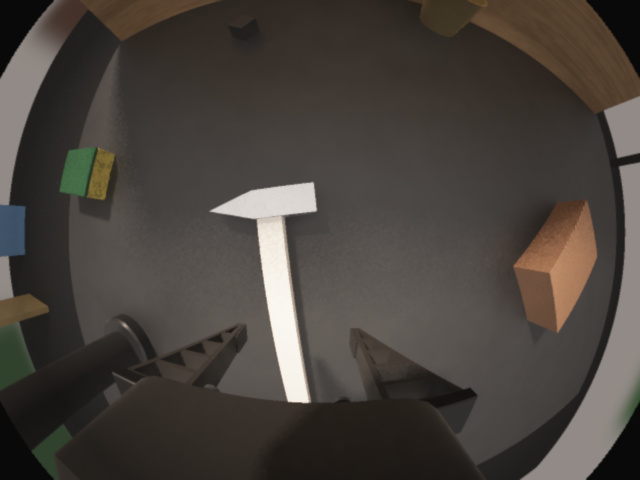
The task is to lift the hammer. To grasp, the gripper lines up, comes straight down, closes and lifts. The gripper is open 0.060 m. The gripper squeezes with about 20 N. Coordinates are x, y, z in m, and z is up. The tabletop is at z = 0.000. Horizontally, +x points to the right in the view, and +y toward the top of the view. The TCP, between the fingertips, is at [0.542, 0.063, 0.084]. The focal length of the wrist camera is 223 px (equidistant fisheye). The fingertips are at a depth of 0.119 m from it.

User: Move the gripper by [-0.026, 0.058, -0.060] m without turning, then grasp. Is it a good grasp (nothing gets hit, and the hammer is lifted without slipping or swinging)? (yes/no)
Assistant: no

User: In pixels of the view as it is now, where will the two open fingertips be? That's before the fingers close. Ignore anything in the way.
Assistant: [236, 233] and [307, 234]
